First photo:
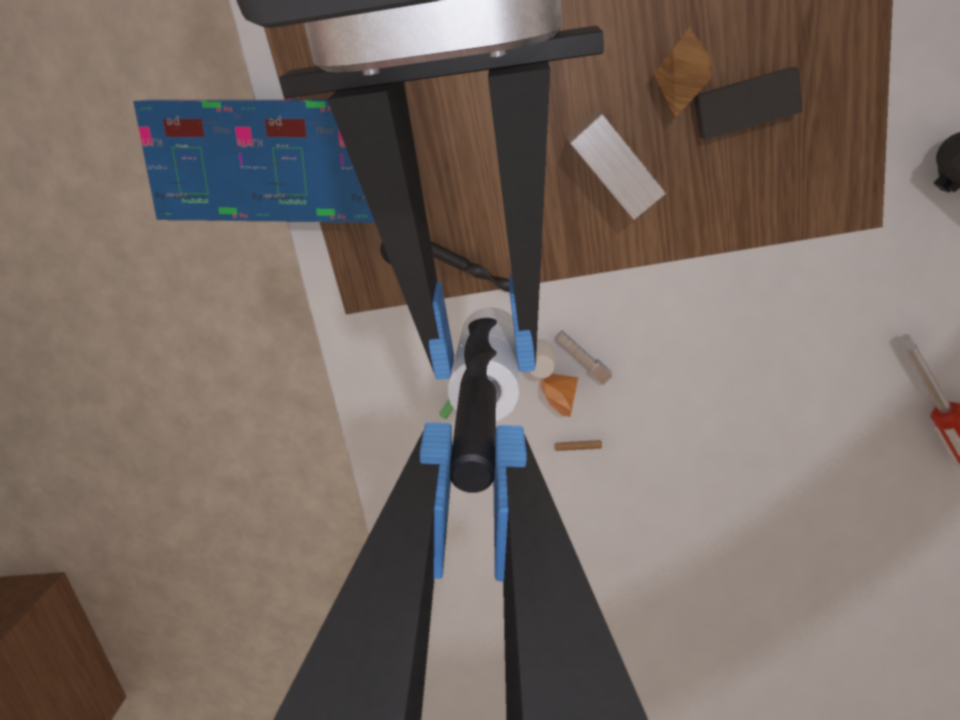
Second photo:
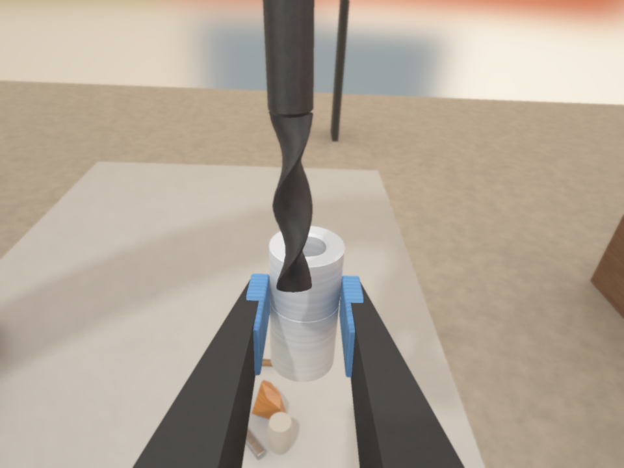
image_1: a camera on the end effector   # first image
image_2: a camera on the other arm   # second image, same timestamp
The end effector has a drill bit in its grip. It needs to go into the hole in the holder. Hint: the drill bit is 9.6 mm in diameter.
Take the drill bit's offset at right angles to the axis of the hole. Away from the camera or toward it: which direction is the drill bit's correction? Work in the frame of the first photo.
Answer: Away from the camera.

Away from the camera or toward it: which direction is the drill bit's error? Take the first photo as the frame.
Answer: Toward the camera.

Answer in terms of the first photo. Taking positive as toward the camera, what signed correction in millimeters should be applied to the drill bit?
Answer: -26.3 mm

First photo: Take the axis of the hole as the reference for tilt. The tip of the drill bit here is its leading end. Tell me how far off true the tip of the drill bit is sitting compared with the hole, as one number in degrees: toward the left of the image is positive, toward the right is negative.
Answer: 2°
